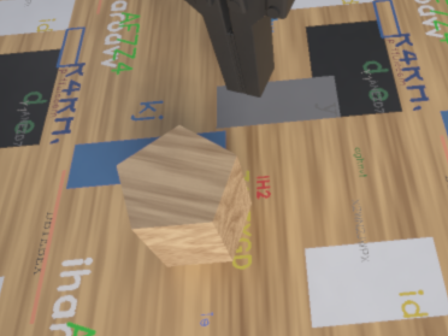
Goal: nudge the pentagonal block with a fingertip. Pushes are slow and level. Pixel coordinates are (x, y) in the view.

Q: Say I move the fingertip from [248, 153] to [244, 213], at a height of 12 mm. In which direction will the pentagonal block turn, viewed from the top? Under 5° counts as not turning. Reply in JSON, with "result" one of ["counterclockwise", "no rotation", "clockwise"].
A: {"result": "clockwise"}
